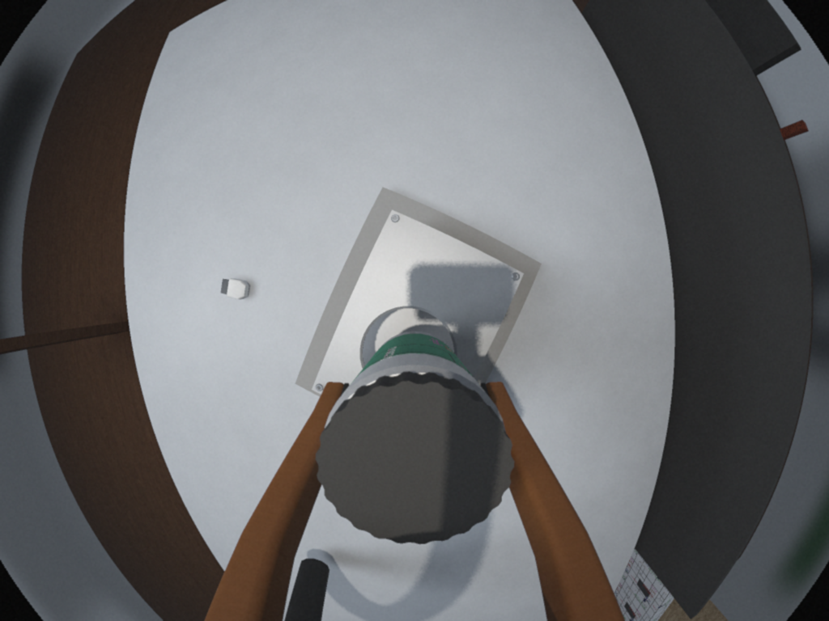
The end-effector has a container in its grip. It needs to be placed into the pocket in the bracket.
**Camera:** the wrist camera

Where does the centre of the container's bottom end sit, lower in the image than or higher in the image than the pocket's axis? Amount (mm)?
Lower, 10.9 mm

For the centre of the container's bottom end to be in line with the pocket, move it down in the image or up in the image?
Up

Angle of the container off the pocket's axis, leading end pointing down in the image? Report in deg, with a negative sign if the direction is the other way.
2

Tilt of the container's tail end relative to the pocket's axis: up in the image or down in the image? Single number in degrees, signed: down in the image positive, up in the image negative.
-2

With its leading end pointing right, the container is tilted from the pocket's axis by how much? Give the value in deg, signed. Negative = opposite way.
-1

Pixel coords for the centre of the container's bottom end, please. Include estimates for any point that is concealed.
(414, 375)

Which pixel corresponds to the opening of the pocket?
(408, 354)

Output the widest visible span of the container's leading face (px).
83 px

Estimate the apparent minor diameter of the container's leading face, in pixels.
79 px

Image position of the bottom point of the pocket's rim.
(408, 398)

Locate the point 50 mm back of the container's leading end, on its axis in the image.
(414, 395)

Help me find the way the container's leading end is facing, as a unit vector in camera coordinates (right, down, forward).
[0.00, -0.03, 1.00]

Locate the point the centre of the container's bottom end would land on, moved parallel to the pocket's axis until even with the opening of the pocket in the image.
(415, 368)

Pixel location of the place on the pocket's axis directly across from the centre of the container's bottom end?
(407, 360)

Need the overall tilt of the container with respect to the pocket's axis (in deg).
2°

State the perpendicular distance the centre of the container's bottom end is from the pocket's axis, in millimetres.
12.2 mm
